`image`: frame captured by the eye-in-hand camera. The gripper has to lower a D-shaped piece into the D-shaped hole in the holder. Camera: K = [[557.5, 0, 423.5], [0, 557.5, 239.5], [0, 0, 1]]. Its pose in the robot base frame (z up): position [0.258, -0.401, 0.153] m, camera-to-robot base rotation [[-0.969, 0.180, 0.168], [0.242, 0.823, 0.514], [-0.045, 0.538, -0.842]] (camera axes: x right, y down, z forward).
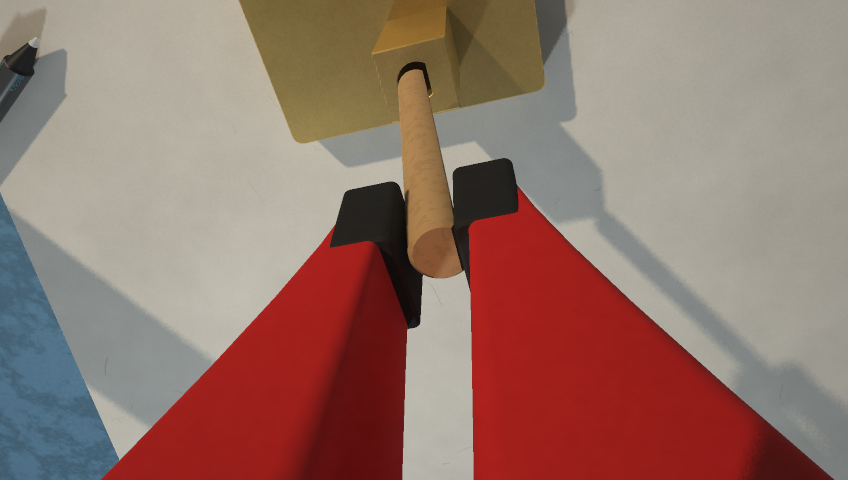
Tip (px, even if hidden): (416, 87)

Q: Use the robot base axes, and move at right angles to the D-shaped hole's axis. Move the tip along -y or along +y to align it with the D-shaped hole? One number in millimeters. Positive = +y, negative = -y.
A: 1
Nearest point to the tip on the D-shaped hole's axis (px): (414, 92)
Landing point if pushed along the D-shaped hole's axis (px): (418, 76)
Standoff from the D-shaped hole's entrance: 9 mm
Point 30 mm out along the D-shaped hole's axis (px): (409, 122)
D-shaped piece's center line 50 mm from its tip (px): (428, 169)

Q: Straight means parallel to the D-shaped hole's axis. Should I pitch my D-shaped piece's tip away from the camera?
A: No.
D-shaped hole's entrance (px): (417, 81)

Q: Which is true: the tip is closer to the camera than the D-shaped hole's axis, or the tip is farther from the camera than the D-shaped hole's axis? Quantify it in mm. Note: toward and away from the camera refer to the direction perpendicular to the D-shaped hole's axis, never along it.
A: Closer, 1 mm

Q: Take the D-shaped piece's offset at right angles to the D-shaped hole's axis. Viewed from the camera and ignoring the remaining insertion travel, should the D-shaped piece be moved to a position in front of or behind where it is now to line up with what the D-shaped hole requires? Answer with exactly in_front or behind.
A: behind

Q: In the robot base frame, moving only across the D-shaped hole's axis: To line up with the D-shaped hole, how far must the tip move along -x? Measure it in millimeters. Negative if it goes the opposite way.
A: -1

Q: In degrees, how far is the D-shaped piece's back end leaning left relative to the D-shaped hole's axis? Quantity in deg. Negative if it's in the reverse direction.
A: -5
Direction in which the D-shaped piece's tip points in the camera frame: [-0.06, -0.52, 0.85]

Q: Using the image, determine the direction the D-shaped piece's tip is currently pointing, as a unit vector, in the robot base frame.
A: [0.10, 0.00, -0.99]

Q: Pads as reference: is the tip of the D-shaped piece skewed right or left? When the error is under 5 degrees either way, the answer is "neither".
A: Left

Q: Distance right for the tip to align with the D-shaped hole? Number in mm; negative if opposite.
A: 0

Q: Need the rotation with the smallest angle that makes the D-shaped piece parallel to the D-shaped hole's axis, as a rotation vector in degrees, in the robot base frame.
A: [0, 6, 0]
